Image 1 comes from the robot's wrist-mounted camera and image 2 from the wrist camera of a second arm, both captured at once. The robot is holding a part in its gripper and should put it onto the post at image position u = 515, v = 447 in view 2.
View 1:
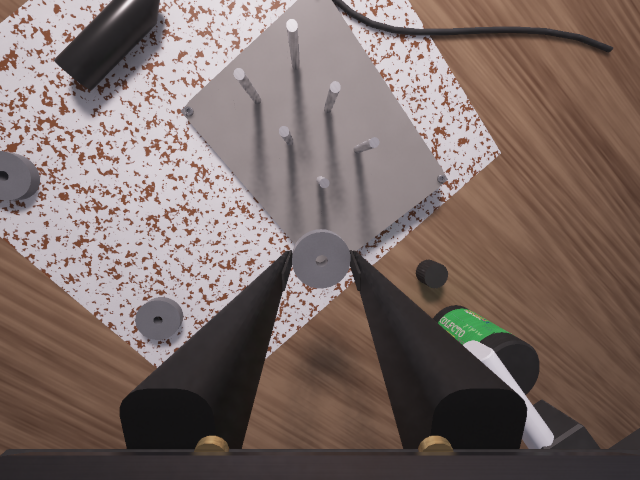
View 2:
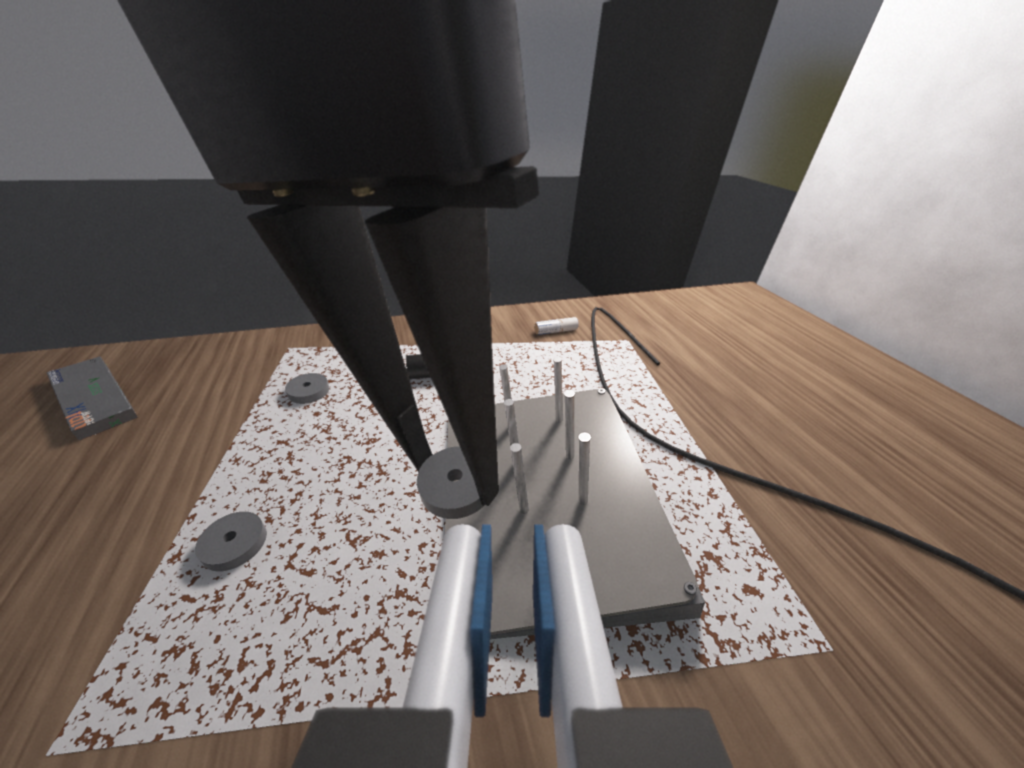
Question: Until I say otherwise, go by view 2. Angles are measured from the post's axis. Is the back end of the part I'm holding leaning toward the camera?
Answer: Yes.

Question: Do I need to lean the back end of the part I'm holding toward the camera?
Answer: No.

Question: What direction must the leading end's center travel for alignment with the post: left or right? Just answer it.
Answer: Right

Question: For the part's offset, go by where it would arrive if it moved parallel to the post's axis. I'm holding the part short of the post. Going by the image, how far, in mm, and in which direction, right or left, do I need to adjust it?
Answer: 32.7 mm, right

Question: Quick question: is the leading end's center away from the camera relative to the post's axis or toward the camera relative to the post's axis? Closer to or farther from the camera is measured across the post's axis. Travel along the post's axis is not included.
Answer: Toward

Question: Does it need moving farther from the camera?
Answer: Yes.

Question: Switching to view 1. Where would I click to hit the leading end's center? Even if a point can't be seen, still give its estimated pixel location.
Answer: (320, 256)

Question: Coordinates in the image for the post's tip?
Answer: (324, 183)

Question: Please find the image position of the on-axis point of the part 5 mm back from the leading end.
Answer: (321, 259)

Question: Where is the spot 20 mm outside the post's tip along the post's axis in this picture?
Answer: (326, 184)

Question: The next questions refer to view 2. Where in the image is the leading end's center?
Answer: (457, 486)

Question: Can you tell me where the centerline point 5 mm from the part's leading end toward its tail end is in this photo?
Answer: (455, 479)

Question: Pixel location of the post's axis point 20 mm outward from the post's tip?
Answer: (512, 421)

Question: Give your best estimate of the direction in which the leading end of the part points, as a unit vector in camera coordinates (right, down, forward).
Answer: [0.04, 0.76, 0.65]

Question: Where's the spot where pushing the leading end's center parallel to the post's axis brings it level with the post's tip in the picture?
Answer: (462, 504)

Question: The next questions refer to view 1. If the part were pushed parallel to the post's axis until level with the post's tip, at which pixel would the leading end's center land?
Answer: (319, 250)

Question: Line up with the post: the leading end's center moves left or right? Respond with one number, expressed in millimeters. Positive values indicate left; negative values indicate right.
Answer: -3.4

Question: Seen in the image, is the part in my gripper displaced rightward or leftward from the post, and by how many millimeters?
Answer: Leftward, 3.4 mm
